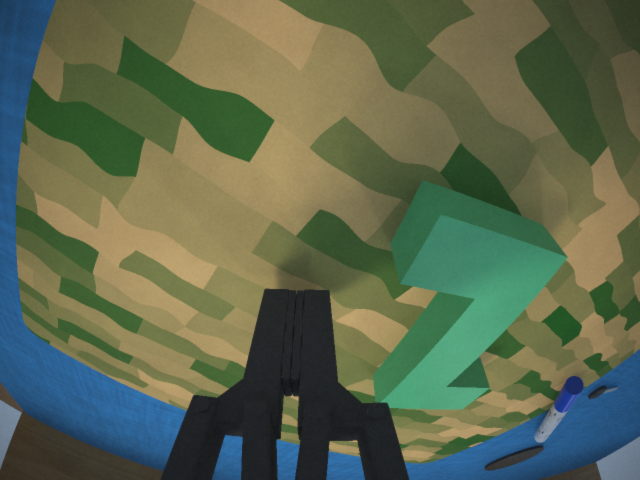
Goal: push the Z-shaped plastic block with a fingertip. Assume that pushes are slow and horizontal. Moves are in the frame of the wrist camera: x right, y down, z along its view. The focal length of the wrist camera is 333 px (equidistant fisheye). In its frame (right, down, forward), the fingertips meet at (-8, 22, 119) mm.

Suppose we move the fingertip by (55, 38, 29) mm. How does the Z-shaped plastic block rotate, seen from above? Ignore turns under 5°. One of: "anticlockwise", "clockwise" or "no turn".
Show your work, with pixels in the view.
The push goes from (297, 301) to (417, 365).
In the view, it goes mostly right.
The center of mass is at (453, 332). Projected to the push's height, it's at (451, 328).
The push's line passes below the center of mass.
Pushing right, below the center of mass, turns it counterclockwise.
Answer: anticlockwise

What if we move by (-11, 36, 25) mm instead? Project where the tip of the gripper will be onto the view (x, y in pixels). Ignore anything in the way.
(278, 366)
